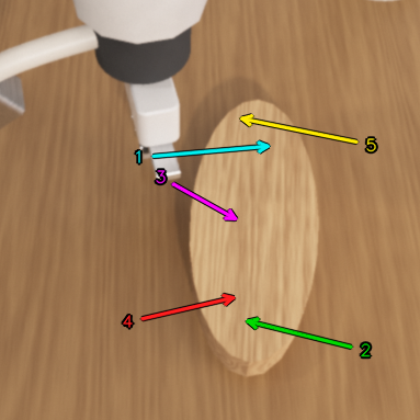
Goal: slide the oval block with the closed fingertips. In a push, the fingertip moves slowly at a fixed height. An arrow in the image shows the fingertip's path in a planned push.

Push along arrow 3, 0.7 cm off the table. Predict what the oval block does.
It slides along with almost no turn.
